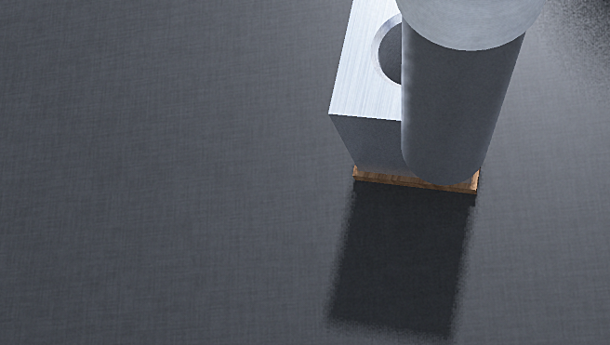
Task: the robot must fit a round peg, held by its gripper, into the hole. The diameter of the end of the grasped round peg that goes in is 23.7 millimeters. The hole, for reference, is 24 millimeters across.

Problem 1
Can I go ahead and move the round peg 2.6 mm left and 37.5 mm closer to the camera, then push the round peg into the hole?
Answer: Not yet. That move goes the wrong way. Swing the round peg's top 8° left, pivoting on its tip. Move the round peg 2.6 mm left and 37.5 mm farther from the camera. Then slide it straight in.
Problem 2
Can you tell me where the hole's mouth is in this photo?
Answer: [415, 48]
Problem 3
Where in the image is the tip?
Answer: [443, 145]
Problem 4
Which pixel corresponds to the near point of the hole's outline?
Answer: [422, 82]
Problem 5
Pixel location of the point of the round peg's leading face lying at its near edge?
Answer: [451, 184]
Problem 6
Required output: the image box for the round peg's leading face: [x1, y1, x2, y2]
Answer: [401, 106, 486, 185]
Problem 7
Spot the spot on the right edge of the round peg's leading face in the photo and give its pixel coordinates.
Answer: [486, 138]
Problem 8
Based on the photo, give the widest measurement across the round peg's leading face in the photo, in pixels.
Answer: 86
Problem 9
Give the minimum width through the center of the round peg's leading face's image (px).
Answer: 78
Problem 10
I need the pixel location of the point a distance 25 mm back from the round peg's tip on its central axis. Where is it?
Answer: [450, 103]
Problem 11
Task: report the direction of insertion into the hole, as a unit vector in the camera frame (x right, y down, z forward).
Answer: [0.18, 0.29, 0.94]
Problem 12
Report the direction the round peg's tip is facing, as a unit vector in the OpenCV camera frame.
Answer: [0.05, 0.29, 0.96]
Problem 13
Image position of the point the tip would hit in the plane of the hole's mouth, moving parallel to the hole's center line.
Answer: [446, 157]
